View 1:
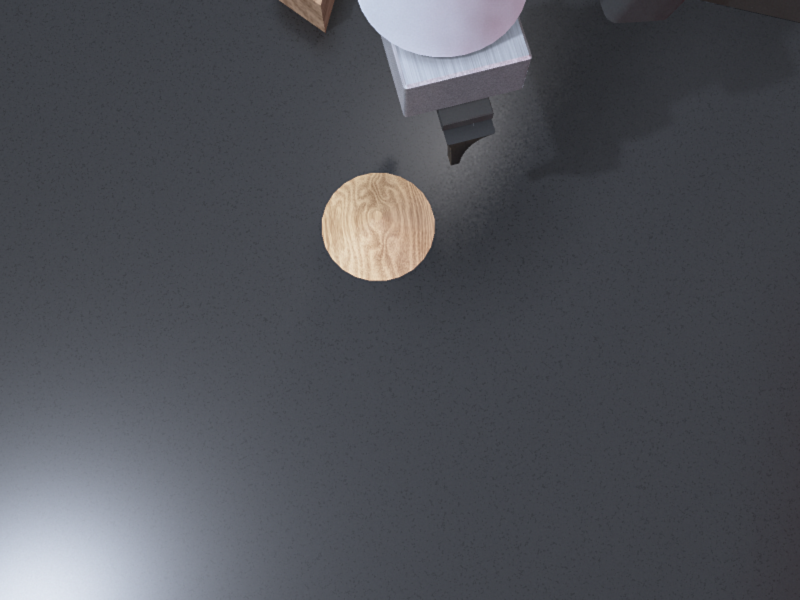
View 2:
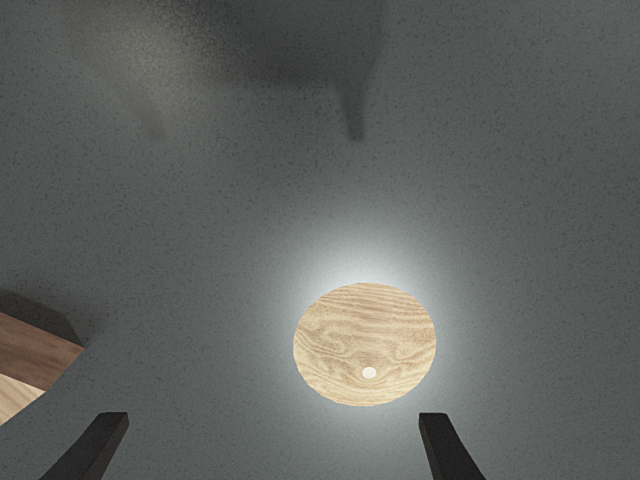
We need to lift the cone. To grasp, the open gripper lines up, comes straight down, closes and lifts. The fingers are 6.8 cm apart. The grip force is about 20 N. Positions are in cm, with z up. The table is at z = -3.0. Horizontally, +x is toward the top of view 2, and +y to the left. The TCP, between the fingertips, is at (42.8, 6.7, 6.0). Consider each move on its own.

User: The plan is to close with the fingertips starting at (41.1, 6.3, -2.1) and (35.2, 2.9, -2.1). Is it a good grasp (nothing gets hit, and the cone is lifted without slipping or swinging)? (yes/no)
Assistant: no

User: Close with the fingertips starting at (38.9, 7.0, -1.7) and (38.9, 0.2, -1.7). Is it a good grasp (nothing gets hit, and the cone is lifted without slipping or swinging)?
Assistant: No

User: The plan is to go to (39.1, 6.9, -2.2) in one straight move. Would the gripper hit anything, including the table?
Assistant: Yes.

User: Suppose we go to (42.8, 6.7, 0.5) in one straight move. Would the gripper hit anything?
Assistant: No.
